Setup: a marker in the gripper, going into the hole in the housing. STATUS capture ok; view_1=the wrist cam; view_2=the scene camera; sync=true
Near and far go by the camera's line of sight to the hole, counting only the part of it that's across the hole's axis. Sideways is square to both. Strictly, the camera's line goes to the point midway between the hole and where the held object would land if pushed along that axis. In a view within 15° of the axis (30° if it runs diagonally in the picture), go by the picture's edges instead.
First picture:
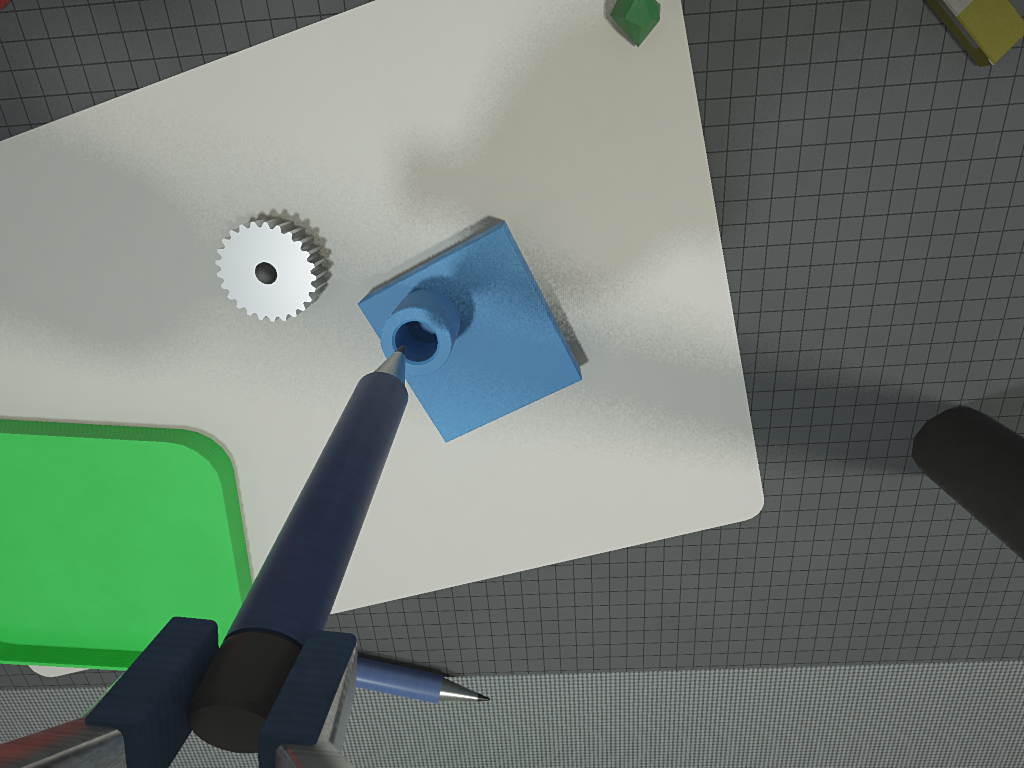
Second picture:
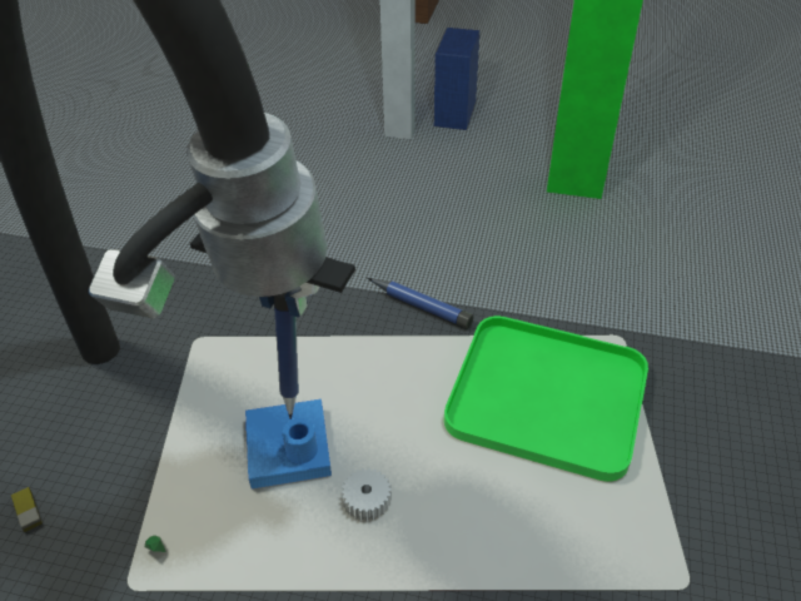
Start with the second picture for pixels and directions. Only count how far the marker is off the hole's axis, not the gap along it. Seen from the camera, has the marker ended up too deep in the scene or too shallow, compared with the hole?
Too shallow
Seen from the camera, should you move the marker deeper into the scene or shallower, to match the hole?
Deeper
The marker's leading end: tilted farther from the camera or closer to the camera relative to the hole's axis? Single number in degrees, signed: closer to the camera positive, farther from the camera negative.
7
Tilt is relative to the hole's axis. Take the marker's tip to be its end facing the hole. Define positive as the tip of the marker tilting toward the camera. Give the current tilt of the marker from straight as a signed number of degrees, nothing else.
7
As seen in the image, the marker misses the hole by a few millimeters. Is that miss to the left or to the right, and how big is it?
To the left, 4.5 mm
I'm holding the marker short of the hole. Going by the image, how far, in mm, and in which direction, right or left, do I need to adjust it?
4.5 mm, right
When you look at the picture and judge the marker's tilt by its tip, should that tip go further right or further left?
The tip should go further right.
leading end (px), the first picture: [403, 347]
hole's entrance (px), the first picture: [415, 342]
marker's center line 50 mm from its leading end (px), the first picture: [367, 429]
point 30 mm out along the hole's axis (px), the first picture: [400, 369]
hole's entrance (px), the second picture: [298, 430]
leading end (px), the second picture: [290, 418]
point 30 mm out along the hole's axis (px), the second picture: [294, 410]
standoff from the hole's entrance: 26.8 mm
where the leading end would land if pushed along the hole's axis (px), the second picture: [294, 437]
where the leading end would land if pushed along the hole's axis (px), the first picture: [416, 325]
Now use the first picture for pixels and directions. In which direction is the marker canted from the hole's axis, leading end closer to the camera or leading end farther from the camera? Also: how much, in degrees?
closer, 8°
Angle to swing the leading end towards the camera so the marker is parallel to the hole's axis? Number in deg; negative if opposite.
-8
